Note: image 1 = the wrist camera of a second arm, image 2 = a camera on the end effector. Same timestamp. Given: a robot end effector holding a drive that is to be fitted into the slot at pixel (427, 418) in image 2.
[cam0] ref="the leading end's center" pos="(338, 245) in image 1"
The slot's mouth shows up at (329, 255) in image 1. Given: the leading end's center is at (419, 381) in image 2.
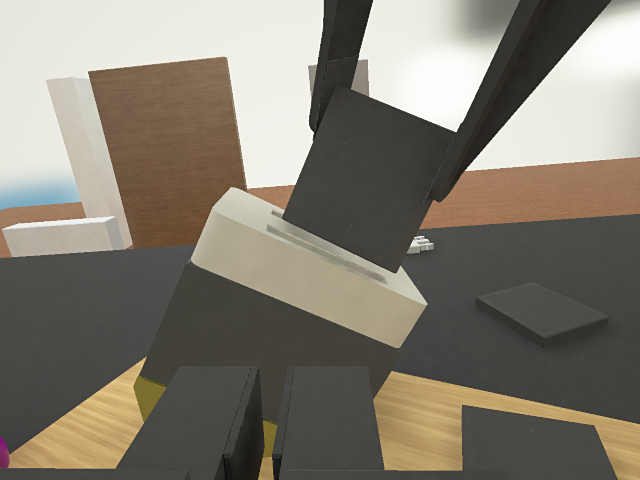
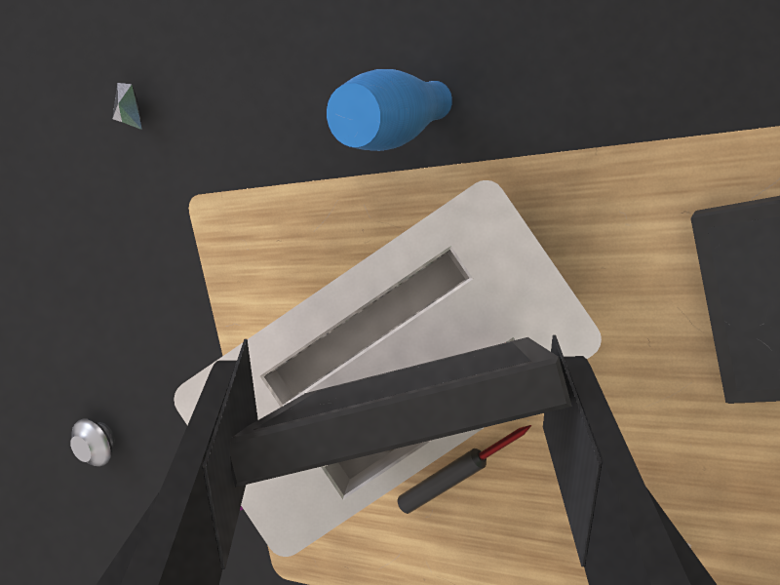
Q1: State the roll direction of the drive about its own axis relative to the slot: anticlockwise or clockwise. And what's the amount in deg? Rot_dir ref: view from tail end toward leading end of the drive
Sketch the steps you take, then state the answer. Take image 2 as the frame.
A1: Across its leading end, its midline runs from (415, 368) to (422, 393)
Matched to the slot, that would run from (411, 370) to (426, 392)
So it's rolled about 20° clockwise
=> clockwise, 20°
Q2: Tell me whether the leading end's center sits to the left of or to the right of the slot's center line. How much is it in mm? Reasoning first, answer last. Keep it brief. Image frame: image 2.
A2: Leading end at (419, 381), slot at (427, 418)
Gap along the axis ≈ 3.7 mm
Pushed straight in, it lands at (419, 379)
Its miss has a component of 8.6 px to the left
Scale that way ≈ 3.66 px/mm
Offset = 8.6 / 3.66 = 2.3 mm
=> left, 2.3 mm
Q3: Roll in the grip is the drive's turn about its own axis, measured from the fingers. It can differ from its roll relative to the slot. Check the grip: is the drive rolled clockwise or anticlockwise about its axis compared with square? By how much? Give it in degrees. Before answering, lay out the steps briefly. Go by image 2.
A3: Across its leading end, its midline runs from (415, 368) to (422, 393)
Square in the fingers, that would run from (418, 367) to (419, 394)
So it's rolled about 14° anticlockwise
=> anticlockwise, 14°
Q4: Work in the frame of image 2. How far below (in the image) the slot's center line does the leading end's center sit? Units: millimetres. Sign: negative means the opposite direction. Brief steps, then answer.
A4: Leading end at (419, 381), slot at (427, 418)
Gap along the axis ≈ 3.7 mm
Pushed straight in, it lands at (419, 379)
Its miss has a component of 39.4 px toward the top of the picture
Scale that way ≈ 3.65 px/mm
Offset = 39.4 / 3.65 = 10.8 mm
=> -10.8
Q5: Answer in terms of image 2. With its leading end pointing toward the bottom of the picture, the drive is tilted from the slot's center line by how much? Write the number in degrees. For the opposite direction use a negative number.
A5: 1
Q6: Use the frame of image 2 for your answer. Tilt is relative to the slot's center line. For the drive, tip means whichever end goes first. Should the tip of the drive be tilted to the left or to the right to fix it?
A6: The tip should be tilted to the left.
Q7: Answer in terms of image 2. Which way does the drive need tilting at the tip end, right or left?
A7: Left
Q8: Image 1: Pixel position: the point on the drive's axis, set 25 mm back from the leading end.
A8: (359, 198)
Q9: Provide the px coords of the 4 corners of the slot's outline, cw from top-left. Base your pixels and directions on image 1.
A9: (269, 224), (384, 277), (389, 285), (267, 230)
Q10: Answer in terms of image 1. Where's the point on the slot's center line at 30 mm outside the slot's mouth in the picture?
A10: (359, 198)
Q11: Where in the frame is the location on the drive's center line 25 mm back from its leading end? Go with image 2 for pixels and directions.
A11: (411, 392)
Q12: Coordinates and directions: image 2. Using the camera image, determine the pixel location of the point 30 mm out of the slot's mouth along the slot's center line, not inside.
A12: (429, 441)
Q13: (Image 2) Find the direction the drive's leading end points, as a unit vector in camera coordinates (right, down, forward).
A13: [0.11, 0.01, 0.99]
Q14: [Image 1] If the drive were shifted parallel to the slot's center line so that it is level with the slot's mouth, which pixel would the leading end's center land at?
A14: (335, 251)
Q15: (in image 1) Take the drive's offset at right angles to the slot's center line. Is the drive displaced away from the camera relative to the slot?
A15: Yes
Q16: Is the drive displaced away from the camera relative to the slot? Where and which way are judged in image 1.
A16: Yes
